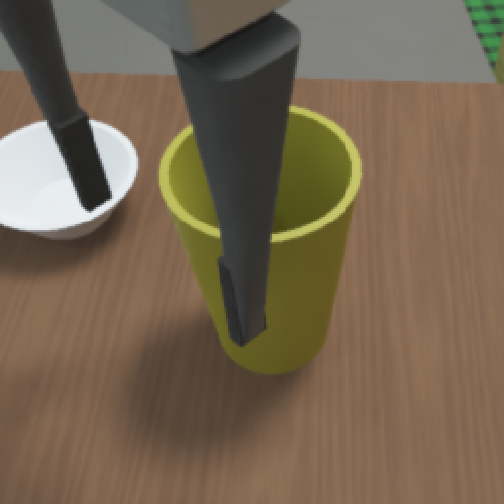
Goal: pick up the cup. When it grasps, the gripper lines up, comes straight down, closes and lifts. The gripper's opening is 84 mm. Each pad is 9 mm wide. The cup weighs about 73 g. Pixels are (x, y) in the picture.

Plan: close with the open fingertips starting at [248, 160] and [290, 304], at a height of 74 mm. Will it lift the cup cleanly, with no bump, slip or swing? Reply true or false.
true
